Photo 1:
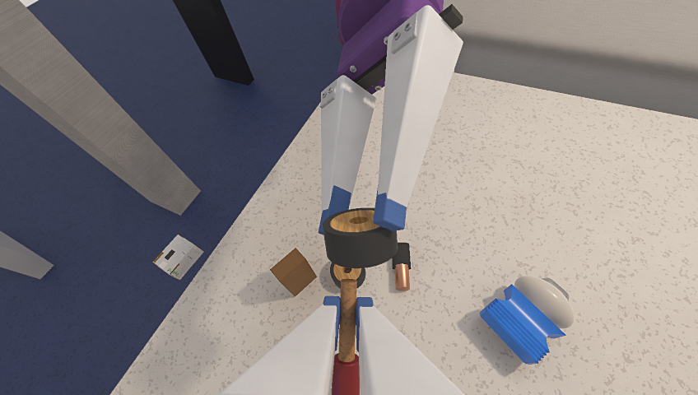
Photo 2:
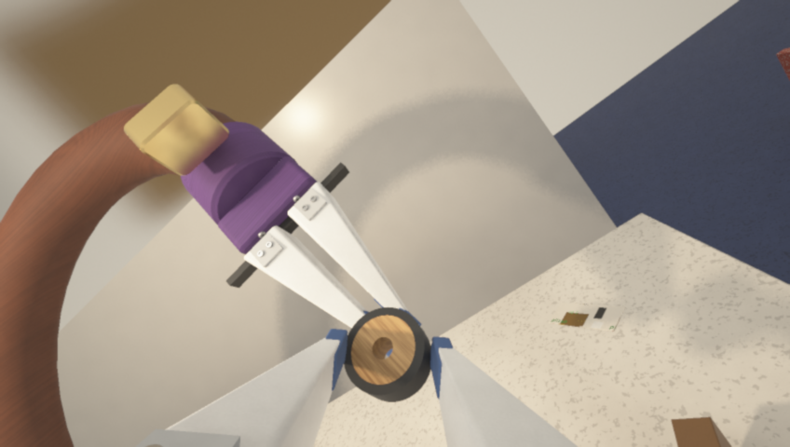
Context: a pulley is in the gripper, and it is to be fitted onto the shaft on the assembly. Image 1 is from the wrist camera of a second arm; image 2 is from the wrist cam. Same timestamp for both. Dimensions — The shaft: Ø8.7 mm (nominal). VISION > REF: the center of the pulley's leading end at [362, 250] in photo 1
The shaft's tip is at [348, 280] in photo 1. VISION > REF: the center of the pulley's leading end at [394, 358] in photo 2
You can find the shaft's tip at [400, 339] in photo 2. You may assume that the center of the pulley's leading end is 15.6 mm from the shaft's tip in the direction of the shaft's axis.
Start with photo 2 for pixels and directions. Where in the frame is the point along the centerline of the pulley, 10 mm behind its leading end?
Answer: [388, 353]
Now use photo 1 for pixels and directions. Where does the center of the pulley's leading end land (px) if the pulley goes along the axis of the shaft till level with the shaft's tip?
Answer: [361, 278]
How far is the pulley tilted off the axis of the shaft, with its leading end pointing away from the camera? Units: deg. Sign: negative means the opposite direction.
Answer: 20
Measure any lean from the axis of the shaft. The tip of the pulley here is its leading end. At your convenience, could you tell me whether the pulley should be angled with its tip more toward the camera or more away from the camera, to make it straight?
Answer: Toward
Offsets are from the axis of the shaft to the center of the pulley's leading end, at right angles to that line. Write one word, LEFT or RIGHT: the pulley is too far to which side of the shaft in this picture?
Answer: RIGHT
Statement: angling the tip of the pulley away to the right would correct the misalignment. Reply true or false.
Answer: false
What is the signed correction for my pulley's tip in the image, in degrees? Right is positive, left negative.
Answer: -7°
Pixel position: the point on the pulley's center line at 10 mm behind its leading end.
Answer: [360, 234]
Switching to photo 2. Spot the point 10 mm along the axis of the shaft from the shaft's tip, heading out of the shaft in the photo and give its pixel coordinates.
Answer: [397, 339]
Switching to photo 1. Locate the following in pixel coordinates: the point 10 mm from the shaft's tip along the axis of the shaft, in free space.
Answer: [349, 261]
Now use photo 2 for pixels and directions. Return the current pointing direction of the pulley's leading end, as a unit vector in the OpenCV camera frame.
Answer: [0.30, 0.57, 0.76]
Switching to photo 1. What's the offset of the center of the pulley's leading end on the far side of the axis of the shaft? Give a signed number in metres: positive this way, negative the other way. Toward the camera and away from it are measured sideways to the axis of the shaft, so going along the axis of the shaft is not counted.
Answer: 0.0057
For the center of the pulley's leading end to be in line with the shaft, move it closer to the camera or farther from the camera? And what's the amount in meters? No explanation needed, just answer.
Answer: 0.0057 m closer
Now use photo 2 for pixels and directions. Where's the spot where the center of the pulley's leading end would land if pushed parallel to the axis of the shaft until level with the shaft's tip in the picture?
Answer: [399, 356]
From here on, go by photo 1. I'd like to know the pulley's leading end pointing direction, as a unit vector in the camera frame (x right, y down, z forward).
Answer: [0.11, 0.95, 0.29]
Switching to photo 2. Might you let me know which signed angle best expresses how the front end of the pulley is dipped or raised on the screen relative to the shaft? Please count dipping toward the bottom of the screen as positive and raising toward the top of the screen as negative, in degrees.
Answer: +19°
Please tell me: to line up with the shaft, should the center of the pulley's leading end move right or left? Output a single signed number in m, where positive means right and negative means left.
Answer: 0.0007
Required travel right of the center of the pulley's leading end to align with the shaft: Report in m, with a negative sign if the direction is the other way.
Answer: 0.0007
